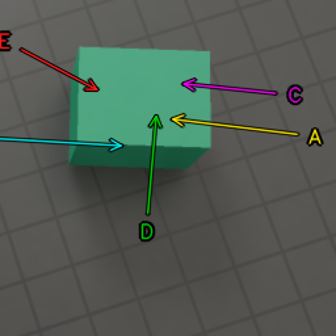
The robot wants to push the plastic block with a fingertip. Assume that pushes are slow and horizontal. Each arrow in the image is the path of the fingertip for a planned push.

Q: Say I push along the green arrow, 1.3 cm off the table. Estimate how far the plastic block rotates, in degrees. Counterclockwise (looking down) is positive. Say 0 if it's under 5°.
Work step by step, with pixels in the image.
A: The push goes from [147, 213] to [156, 116].
In the image, it goes mostly up.
The center of mass is at [135, 110]. Projected to the push's height, it's at [134, 114].
The push's line passes right of the center of mass.
Pushing up, right of the center of mass, turns it counterclockwise.
Answer: 18
